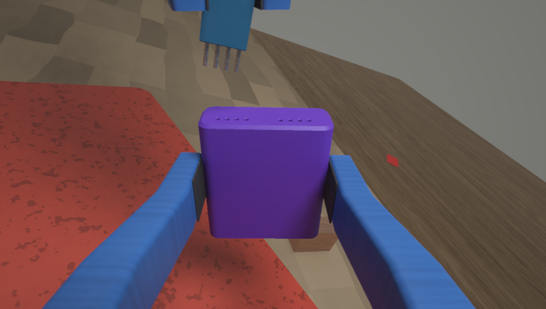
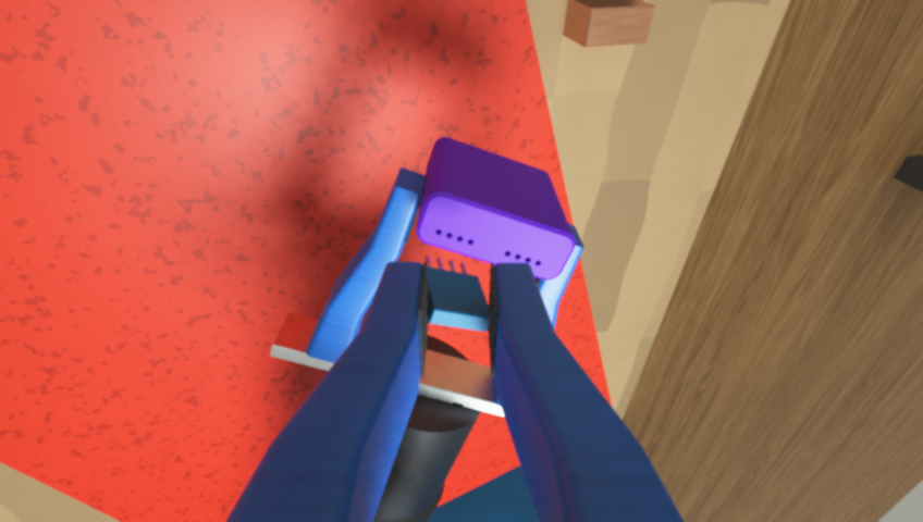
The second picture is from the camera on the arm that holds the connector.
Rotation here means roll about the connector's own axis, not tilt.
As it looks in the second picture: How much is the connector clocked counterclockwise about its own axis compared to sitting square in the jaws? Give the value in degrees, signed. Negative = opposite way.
-18.8

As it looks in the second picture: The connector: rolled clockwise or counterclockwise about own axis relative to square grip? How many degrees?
18.8° clockwise

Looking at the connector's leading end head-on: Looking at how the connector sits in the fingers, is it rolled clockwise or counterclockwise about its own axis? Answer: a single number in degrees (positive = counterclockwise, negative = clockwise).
18.8
